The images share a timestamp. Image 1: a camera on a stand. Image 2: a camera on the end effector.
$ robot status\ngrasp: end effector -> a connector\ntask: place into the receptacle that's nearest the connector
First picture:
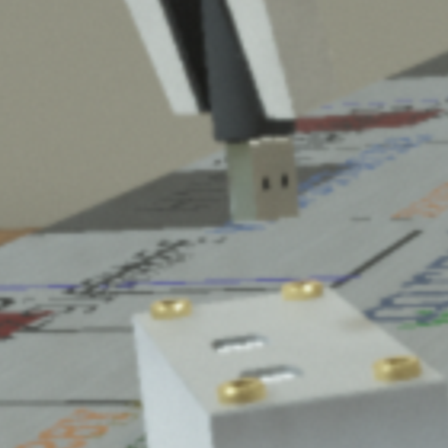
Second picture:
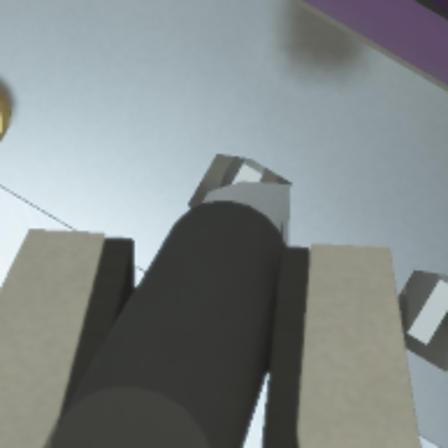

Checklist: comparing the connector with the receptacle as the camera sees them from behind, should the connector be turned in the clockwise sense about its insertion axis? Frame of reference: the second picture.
Yes
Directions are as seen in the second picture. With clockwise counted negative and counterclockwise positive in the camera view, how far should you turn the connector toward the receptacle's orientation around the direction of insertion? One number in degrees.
-28°
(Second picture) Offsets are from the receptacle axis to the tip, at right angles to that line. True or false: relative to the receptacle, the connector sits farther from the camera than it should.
False
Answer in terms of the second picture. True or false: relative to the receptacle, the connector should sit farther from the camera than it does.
True
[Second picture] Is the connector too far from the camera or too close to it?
Too close to the camera, by 5.0 mm.
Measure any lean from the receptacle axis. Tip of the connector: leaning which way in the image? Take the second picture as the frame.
Right
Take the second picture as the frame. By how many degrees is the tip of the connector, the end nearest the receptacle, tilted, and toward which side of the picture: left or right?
5° to the right
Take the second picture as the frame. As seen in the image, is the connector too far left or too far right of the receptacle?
Too far right
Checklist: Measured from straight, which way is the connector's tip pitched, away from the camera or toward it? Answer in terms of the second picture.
The tip is pitched 4° away from the camera.
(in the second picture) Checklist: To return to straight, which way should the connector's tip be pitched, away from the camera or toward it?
The tip should be pitched 4° toward the camera.
